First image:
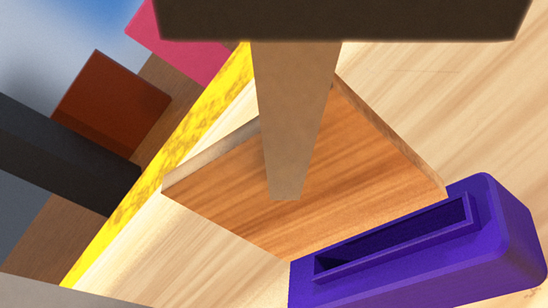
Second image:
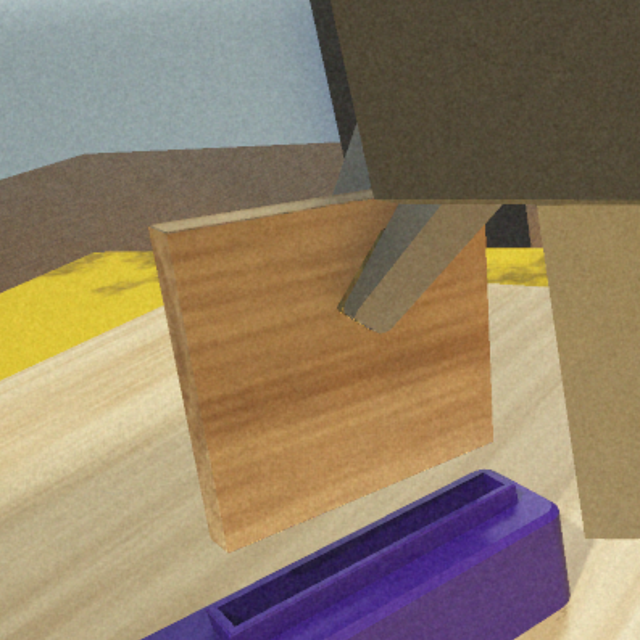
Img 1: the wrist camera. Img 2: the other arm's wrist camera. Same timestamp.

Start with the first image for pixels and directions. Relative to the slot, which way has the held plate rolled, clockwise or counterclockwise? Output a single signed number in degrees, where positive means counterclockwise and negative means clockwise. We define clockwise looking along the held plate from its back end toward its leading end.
4.1
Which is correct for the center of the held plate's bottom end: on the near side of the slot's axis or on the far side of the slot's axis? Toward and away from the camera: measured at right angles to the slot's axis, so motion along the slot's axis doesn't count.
near side
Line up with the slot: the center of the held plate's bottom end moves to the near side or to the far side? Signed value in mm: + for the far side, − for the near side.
1.1
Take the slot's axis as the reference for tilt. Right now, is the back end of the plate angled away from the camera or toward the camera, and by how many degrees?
Toward the camera, 6.1 degrees
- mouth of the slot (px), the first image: (380, 240)
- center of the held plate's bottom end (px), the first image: (359, 224)
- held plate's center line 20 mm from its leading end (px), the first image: (316, 194)
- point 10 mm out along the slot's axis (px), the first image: (358, 226)
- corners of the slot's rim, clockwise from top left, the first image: (314, 255), (461, 196), (466, 219), (313, 275)
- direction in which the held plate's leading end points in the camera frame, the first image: [0.66, 0.48, 0.57]
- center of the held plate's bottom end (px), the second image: (366, 486)
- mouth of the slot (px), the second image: (372, 541)
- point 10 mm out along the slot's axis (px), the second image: (360, 494)
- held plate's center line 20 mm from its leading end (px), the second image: (354, 380)
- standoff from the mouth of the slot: 11.3 mm
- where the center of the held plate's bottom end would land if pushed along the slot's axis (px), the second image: (379, 539)
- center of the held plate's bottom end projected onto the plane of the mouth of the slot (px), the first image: (383, 240)
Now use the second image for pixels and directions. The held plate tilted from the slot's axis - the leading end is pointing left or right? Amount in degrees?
6.5 deg left
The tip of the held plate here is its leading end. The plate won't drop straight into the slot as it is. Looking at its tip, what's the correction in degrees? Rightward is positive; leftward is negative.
+6.5°
